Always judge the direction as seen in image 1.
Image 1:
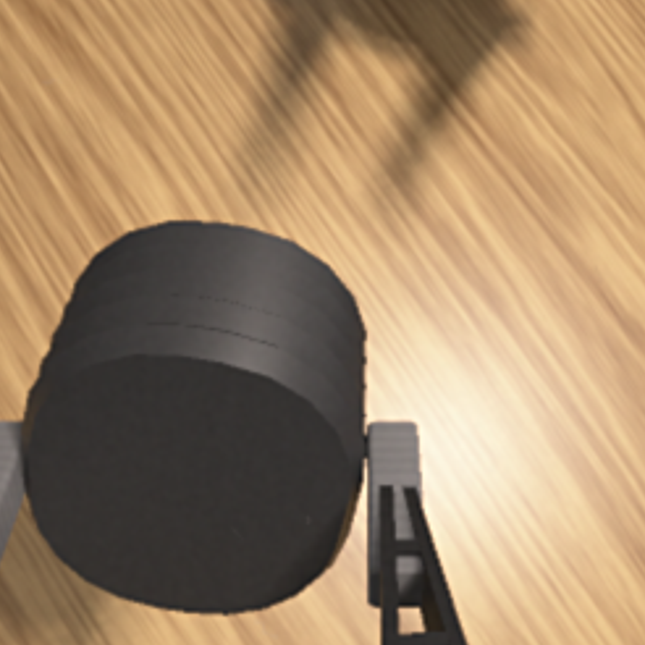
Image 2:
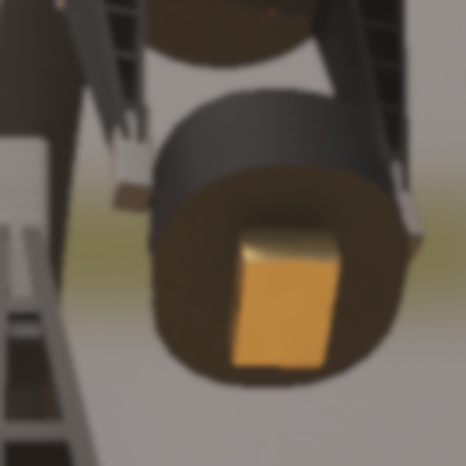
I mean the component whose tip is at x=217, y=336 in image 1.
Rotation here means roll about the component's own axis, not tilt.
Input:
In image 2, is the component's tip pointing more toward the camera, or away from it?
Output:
Toward
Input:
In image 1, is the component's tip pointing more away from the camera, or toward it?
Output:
Away
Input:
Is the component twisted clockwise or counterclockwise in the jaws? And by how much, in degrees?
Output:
Clockwise, 12 degrees
